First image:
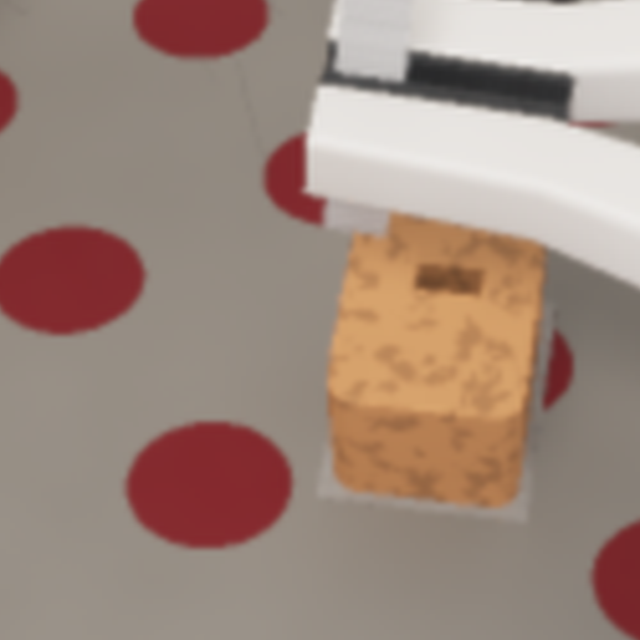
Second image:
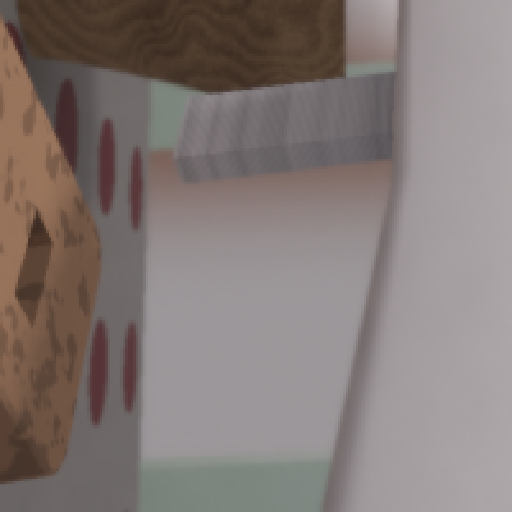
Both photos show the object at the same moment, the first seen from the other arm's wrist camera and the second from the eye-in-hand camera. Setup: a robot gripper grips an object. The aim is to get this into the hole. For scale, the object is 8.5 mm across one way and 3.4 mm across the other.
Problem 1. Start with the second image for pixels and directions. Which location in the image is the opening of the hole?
(34, 267)
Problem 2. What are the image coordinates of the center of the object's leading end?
(185, 139)
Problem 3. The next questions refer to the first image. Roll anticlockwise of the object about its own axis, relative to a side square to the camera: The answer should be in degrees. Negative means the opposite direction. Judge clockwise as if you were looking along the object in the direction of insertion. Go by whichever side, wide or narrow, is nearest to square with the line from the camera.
-5
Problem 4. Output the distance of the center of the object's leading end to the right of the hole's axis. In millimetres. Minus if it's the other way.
-13
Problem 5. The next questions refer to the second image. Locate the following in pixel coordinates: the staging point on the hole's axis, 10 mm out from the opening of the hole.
(147, 248)
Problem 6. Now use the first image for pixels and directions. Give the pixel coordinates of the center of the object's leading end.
(357, 222)
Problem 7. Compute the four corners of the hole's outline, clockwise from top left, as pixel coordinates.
(418, 262), (485, 270), (481, 296), (413, 289)
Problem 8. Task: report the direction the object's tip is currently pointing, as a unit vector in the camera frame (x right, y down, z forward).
[-0.04, 0.51, 0.86]
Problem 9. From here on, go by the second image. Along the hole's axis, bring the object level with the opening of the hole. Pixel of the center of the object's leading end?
(59, 161)
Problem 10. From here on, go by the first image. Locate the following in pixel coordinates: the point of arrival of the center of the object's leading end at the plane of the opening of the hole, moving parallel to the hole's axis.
(359, 271)
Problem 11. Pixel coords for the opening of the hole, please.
(449, 279)
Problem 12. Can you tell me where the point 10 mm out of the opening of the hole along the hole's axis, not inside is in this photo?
(449, 239)
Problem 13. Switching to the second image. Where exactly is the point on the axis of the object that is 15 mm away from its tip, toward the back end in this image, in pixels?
(338, 121)
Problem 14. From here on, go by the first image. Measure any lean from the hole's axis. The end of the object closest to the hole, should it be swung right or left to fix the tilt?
It should be swung right.
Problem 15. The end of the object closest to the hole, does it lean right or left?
It leans left.
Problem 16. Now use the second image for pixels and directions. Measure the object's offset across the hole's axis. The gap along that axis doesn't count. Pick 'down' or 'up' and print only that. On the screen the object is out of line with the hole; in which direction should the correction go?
down
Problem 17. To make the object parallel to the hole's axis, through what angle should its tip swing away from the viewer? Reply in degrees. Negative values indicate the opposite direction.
-3
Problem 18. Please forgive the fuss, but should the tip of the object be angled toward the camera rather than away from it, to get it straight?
Yes
